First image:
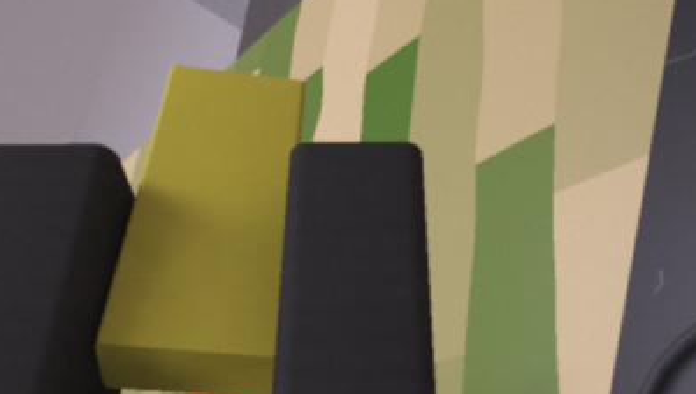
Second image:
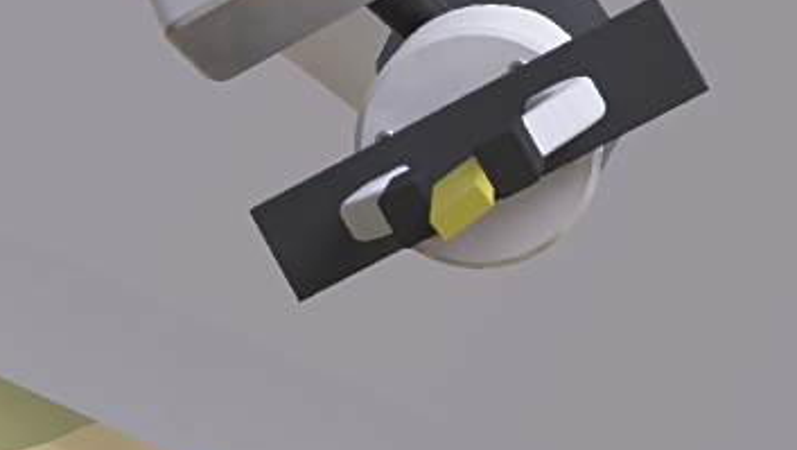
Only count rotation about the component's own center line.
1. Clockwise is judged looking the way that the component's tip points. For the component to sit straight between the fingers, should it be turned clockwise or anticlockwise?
Anticlockwise
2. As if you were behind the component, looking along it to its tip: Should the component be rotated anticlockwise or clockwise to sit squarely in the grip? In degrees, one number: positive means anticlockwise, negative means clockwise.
+9
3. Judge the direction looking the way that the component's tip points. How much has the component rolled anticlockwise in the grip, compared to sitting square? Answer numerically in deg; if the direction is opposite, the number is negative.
-9
